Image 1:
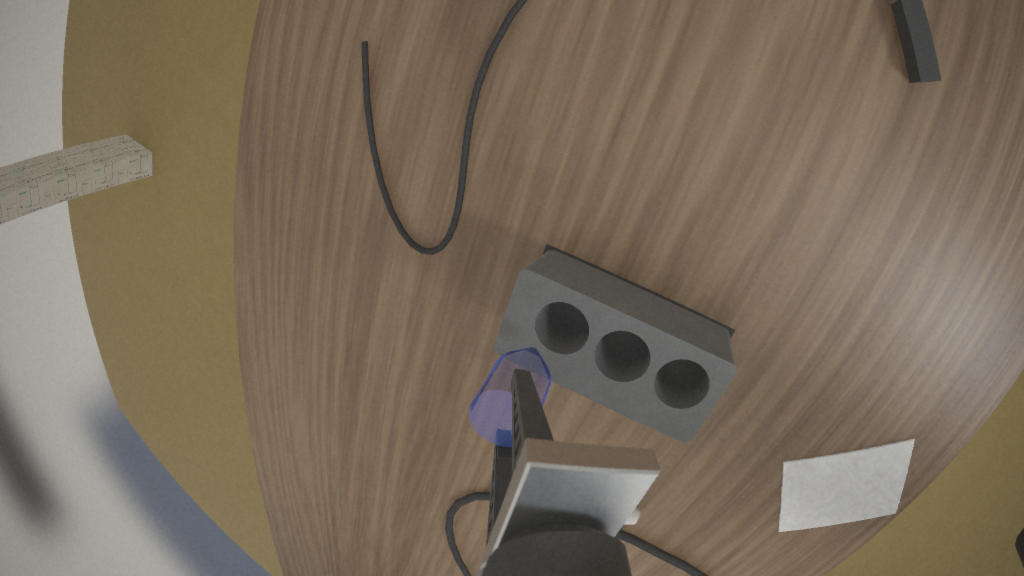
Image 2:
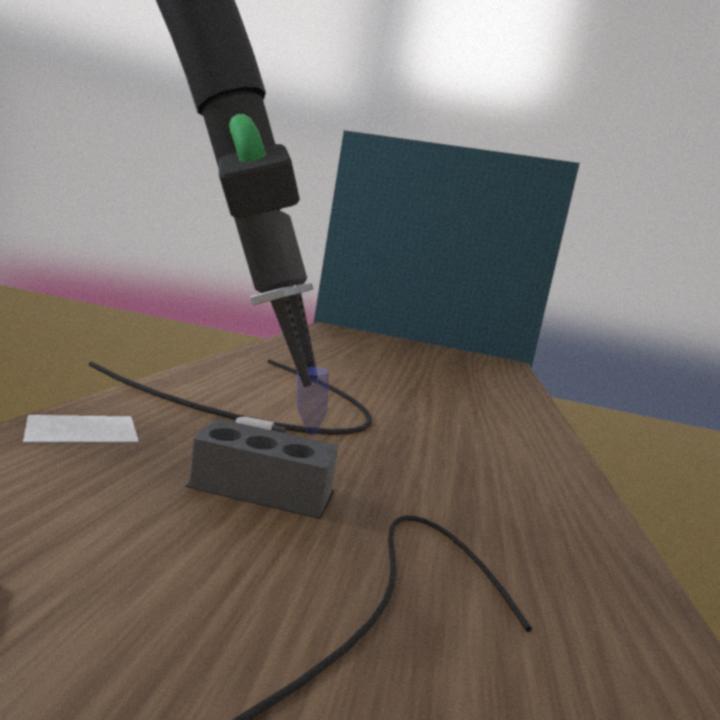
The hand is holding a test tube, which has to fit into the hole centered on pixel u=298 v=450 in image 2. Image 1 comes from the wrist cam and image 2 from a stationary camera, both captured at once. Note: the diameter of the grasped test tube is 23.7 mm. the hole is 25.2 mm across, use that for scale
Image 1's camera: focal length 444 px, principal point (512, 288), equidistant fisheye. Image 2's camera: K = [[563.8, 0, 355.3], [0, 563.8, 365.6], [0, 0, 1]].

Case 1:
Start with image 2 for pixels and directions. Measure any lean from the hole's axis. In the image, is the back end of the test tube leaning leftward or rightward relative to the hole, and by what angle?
Leftward, 8°
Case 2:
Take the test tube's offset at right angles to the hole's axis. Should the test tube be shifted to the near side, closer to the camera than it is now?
Yes
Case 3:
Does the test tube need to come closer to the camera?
Yes.
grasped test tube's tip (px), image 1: (532, 353)
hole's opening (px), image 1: (561, 328)
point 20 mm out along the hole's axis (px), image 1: (548, 347)
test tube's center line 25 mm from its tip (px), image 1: (519, 381)
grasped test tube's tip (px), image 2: (312, 434)
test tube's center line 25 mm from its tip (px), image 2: (312, 403)
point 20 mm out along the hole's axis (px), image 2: (302, 426)
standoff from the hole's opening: 1.1 cm
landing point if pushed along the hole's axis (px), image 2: (310, 447)
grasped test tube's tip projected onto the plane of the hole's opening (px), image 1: (540, 343)
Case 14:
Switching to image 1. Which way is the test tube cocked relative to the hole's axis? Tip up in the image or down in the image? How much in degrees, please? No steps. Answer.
1° up
